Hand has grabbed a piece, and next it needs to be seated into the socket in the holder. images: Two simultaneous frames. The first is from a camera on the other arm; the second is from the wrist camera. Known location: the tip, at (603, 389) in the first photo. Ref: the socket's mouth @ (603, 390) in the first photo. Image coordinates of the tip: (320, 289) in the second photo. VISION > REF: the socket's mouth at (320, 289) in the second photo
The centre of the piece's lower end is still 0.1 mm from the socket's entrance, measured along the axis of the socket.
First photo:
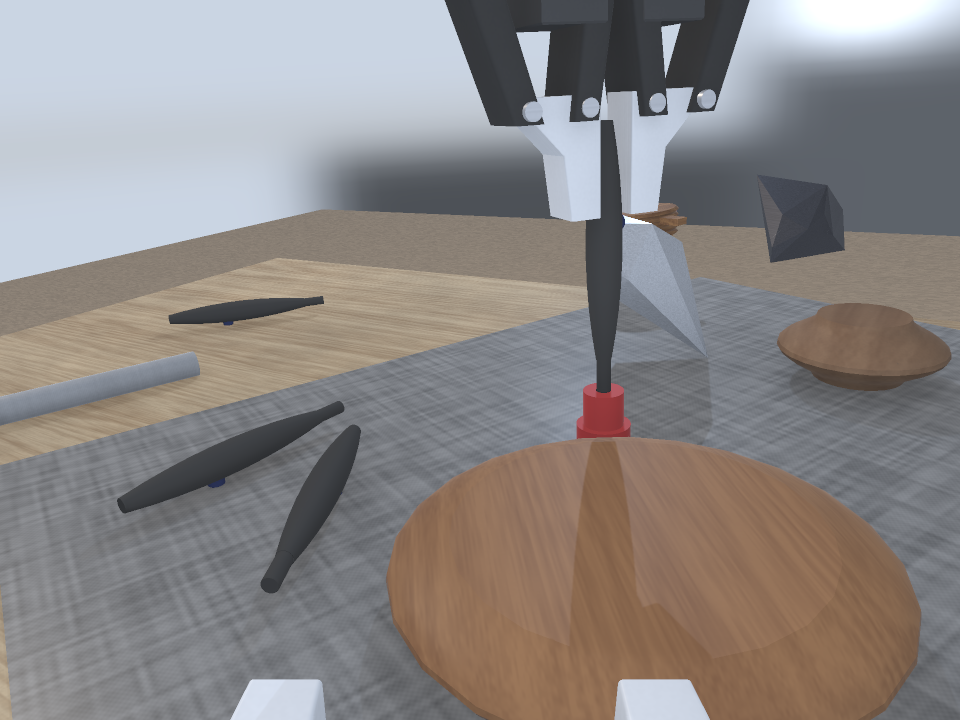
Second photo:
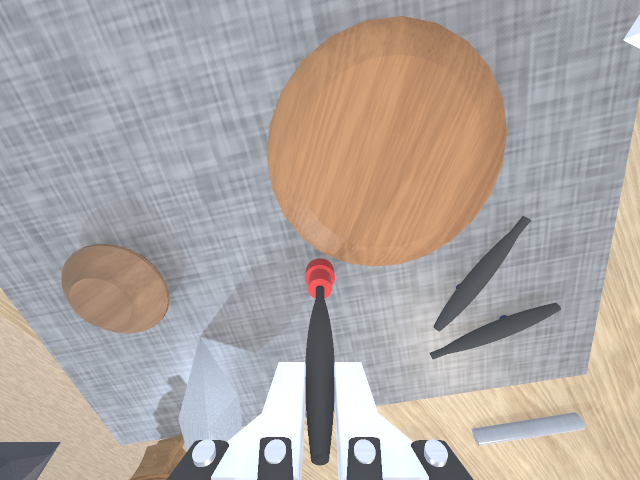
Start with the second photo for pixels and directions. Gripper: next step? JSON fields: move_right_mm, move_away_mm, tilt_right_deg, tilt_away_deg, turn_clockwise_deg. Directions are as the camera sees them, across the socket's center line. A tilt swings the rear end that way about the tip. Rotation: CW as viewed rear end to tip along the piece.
{"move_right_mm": 0.0, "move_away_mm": 0.0, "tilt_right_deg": 0, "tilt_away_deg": 0, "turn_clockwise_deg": 0}
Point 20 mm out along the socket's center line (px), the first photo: (603, 323)
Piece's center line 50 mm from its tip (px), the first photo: (604, 215)
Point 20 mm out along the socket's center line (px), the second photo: (320, 315)
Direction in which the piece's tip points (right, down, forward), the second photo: [0.00, -0.37, 0.93]
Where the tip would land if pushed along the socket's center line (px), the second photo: (320, 289)
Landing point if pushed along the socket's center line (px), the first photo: (603, 390)
